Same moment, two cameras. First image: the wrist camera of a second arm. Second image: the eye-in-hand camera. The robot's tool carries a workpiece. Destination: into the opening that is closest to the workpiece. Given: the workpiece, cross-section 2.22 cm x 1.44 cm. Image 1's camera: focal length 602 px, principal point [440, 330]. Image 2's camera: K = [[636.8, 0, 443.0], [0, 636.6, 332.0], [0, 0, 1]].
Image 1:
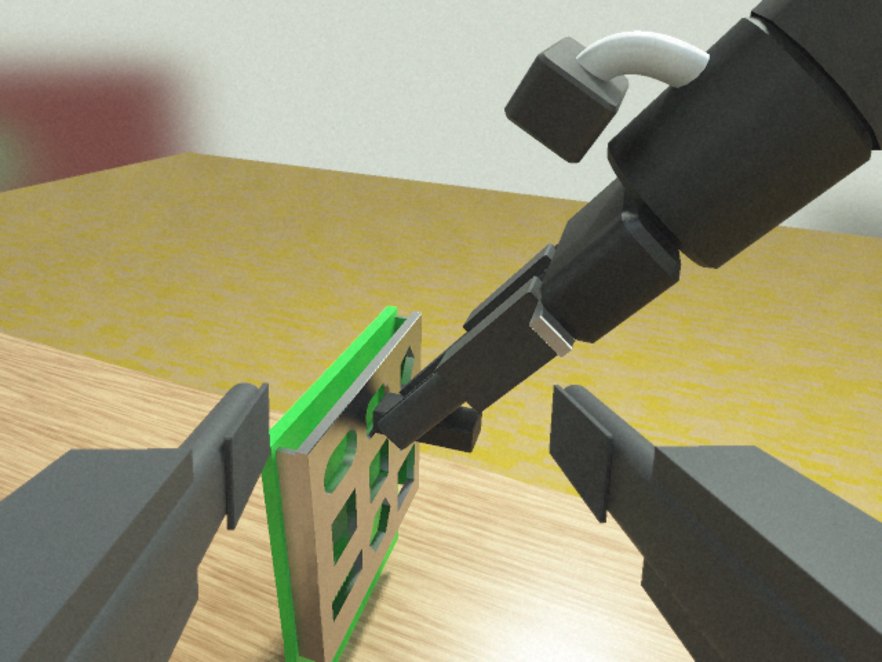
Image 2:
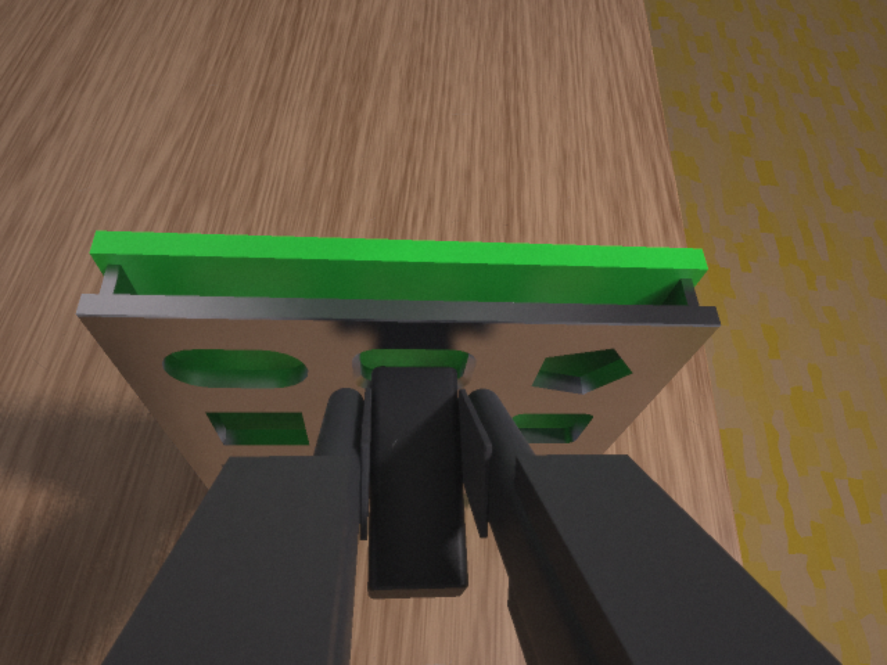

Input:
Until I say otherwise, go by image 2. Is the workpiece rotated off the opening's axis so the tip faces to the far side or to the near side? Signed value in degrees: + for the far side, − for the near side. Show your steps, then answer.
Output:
Tip at [413, 377]
50 mm back along its center line: [416, 575]
If it were straight, that would be at [416, 575]
The difference has a component of 0.0 px to the near side
At about 0.77 px/mm, that's 0.0 / 0.77 = 0.0 mm
Its rear end leans asin(0.0 / 50) = 0° that way
So: 0
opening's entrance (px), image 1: [378, 409]
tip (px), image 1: [380, 411]
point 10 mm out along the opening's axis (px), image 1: [395, 412]
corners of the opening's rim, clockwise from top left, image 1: [387, 380], [387, 411], [368, 440], [367, 407]
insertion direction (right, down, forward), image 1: [-0.96, -0.16, 0.25]
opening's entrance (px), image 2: [413, 371]
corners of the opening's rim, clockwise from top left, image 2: [359, 352], [471, 353], [461, 388], [360, 387]
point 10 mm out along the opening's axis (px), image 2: [414, 406]
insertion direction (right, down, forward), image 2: [-0.04, -0.86, 0.50]
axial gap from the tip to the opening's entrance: 1.2 mm
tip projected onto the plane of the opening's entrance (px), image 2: [413, 373]
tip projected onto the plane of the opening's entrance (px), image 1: [378, 411]
